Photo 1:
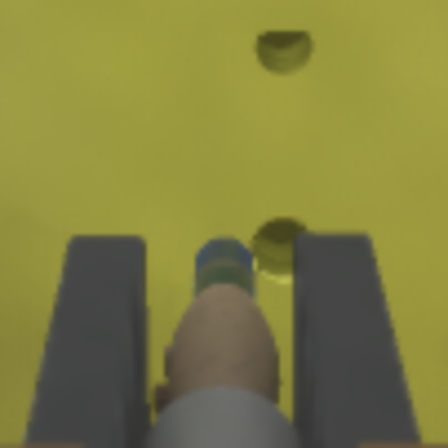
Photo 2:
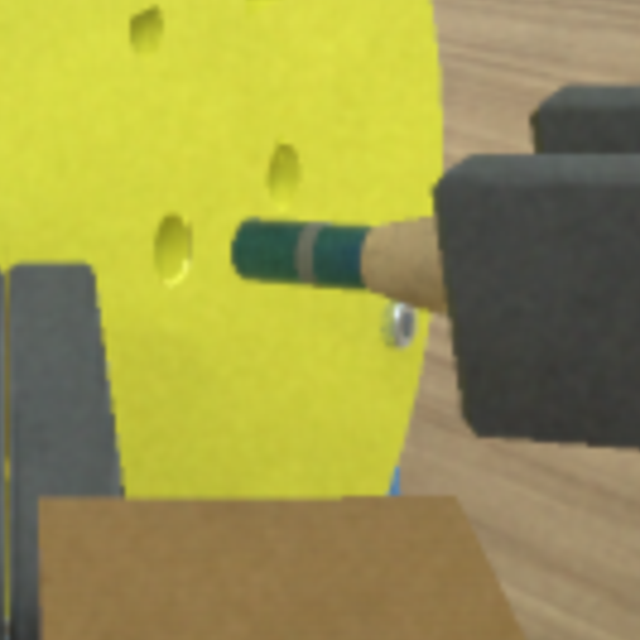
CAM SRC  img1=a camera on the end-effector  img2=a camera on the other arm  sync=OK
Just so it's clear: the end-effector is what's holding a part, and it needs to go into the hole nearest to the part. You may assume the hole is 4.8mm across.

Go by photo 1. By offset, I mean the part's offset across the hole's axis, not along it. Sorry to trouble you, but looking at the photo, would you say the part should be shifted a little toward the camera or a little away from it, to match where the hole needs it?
away
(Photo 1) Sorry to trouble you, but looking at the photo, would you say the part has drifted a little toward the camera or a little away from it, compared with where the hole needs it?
toward
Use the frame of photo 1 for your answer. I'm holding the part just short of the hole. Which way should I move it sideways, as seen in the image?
Right.
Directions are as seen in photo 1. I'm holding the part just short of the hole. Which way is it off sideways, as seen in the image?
Left.
